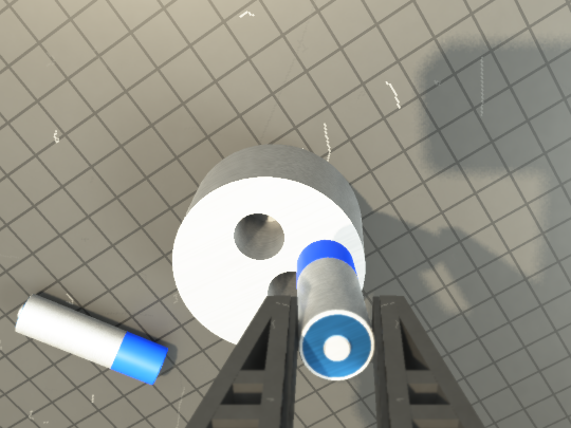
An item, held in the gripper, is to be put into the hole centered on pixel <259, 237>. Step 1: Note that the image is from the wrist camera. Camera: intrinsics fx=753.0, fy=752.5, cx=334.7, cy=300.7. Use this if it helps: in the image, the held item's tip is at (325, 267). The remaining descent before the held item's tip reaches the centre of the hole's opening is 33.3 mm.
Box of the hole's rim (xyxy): [233, 213, 284, 260]
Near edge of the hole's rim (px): (261, 213)
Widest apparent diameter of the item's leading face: 57 px
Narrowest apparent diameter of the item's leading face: 54 px
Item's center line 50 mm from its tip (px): (336, 346)
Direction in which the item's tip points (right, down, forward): [-0.06, -0.34, 0.94]
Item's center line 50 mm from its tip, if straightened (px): (322, 381)
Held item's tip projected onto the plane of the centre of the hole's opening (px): (326, 216)
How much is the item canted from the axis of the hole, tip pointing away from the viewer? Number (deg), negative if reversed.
9
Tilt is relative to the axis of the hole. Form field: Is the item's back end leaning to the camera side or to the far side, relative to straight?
The back end leans 9° to the camera side.
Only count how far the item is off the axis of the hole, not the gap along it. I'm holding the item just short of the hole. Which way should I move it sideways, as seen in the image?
Left.
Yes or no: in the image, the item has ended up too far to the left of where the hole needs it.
No
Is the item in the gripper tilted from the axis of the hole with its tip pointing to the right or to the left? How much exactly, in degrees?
Left, 2°
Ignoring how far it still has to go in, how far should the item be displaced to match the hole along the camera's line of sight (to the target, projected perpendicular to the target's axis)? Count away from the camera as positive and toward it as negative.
+9.1 mm
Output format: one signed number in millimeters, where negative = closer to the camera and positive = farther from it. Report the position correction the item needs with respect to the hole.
9.1
